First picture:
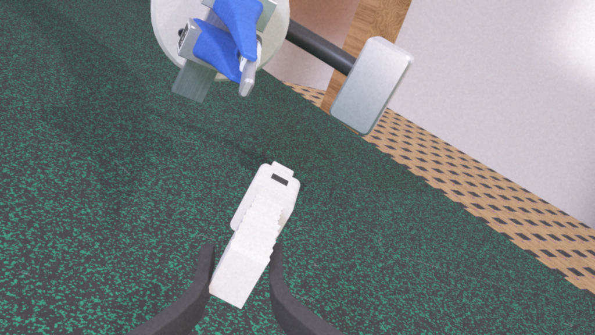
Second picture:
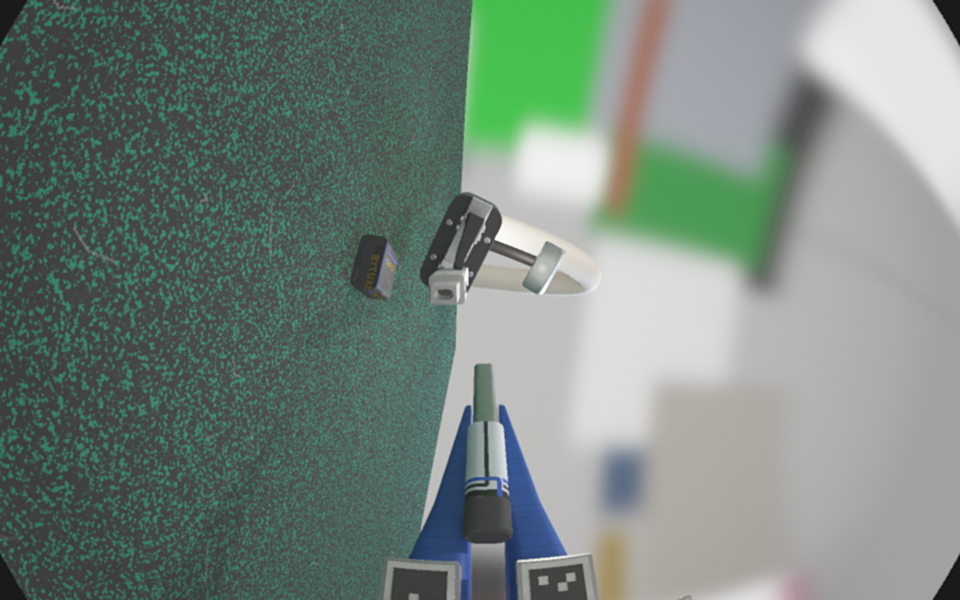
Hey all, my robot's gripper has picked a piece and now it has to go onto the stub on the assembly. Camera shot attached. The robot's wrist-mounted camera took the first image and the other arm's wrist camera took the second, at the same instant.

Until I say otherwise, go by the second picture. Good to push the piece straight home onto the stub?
No. Tilt the piece's rear end 2 deg to the left and 10 deg nearer to the camera, pivoting on its leading end. Shift the piece 20.7 mm to the right and 19.6 mm further from the camera. Then push it straight on.
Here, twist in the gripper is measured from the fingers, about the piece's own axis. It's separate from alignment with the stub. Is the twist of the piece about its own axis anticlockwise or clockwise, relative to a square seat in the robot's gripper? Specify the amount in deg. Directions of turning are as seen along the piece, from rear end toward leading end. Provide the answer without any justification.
Clockwise, 27 deg
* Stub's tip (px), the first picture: (246, 89)
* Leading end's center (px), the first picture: (276, 180)
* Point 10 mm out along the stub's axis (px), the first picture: (245, 97)
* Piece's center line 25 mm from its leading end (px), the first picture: (265, 207)
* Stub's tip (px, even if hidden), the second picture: (484, 366)
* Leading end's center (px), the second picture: (443, 294)
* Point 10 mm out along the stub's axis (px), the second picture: (483, 354)
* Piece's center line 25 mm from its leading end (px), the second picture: (449, 285)
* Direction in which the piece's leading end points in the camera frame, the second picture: [-0.02, 0.20, -0.98]
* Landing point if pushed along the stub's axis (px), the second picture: (437, 318)
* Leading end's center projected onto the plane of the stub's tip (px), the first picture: (276, 151)
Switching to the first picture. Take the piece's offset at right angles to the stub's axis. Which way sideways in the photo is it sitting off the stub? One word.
right
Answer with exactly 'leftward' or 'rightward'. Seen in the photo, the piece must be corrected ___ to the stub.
leftward
